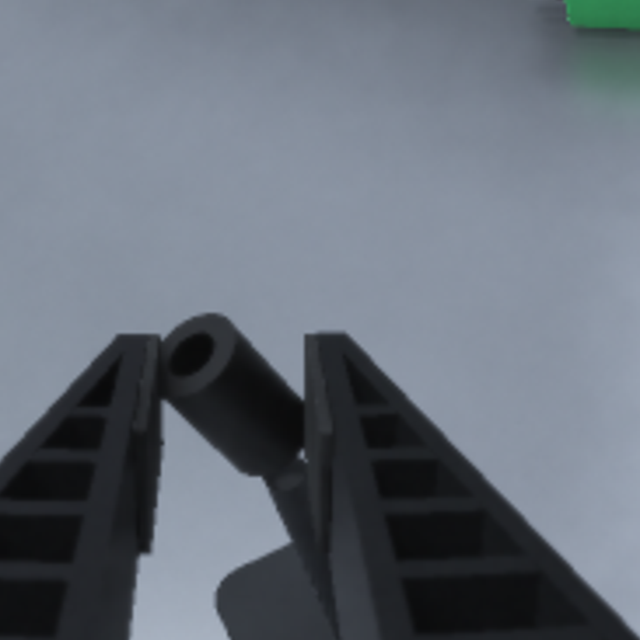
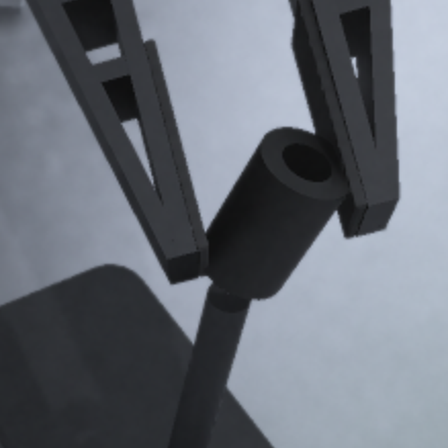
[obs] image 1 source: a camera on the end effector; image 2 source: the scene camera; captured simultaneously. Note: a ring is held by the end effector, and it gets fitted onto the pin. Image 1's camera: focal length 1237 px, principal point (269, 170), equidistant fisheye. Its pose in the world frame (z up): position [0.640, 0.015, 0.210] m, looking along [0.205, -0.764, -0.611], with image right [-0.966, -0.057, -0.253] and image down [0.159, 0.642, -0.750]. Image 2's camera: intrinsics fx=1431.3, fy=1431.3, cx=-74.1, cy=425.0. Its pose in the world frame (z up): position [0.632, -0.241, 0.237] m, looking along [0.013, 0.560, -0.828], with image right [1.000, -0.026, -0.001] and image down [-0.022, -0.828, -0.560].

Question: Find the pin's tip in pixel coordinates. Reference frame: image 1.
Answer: (284, 472)
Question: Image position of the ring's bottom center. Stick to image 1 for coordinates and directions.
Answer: (271, 436)
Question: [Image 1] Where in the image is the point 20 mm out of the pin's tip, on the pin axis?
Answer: (250, 391)
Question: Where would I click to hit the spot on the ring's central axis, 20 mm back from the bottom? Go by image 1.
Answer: (199, 362)
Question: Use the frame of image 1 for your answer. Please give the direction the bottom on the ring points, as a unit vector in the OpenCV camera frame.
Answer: [0.50, 0.65, 0.56]
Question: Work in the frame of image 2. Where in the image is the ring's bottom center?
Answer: (239, 265)
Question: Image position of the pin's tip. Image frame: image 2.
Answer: (229, 295)
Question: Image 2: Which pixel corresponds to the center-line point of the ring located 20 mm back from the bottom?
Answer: (300, 172)
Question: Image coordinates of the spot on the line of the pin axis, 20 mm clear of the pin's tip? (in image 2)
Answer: (253, 208)
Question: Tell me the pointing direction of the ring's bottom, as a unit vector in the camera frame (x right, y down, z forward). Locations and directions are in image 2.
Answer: [-0.27, 0.58, 0.77]
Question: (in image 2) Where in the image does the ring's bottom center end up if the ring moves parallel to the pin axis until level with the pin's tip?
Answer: (230, 299)
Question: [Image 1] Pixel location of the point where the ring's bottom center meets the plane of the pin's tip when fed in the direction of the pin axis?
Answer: (284, 468)
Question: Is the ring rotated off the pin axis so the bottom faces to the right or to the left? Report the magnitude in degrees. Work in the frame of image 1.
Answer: Right, 15.3 deg
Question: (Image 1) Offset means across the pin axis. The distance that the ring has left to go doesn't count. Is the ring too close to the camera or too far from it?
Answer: Too far
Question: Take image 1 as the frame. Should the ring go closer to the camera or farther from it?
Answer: Closer
